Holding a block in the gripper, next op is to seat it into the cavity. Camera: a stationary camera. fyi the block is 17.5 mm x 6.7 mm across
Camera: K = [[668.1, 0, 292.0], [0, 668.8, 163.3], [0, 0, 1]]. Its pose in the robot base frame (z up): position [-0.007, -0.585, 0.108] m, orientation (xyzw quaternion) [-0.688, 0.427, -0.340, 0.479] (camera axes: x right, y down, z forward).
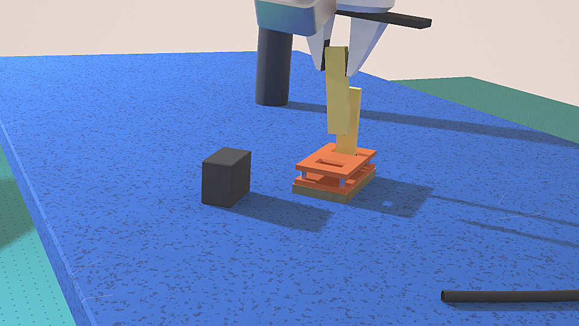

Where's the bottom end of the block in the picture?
[339, 133]

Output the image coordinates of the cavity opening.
[330, 162]

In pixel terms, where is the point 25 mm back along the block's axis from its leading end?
[338, 103]

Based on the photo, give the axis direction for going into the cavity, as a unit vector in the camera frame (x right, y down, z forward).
[-0.06, 0.95, 0.31]

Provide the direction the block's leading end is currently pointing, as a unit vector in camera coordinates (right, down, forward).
[0.05, 0.96, 0.26]

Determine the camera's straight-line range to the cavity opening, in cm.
56.3 cm

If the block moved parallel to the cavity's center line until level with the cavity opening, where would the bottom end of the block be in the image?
[336, 164]

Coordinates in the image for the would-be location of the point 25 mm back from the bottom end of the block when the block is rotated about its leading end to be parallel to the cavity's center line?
[341, 103]

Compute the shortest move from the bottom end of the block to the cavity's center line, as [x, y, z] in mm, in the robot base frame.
[1.5, 5.8, 0.0]

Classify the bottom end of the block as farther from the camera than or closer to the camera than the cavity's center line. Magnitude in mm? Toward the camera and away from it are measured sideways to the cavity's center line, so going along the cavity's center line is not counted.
Hard to tell from this view: somewhere between 10.0 mm closer and 2.0 mm farther. A closer look or another angle would help.

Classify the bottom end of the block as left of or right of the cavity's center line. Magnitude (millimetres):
5.0 mm right

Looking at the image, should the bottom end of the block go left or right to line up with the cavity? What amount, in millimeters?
5.0 mm left

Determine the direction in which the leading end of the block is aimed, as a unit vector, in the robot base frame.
[0.00, -0.12, -0.99]

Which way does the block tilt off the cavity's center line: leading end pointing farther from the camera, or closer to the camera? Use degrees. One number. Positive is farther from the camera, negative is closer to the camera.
-3

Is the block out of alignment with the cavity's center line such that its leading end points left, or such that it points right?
Right

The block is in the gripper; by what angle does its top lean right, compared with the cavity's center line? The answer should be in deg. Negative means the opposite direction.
-7

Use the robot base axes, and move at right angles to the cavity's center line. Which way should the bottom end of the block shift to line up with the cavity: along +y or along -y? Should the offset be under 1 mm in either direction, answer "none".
+y

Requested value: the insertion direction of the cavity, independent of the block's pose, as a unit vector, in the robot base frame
[0.00, 0.00, -1.00]
